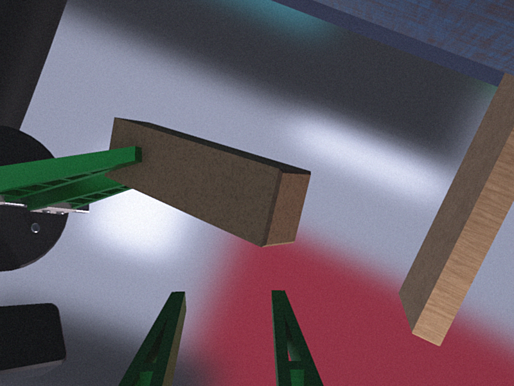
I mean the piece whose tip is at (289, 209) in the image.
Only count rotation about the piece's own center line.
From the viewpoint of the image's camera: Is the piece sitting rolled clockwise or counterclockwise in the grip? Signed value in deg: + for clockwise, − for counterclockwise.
-7.0
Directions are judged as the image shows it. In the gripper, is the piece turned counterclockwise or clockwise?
counterclockwise
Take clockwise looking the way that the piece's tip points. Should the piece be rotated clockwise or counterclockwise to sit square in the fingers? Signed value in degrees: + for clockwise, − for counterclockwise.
-7.0
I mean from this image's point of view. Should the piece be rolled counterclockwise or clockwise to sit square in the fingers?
clockwise
